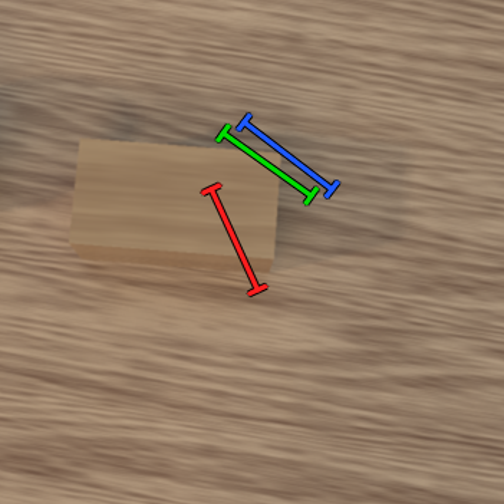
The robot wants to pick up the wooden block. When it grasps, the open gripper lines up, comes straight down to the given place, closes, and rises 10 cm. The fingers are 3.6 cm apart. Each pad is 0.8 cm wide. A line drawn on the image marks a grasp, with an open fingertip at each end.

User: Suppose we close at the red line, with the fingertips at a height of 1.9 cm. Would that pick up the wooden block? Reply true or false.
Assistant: false
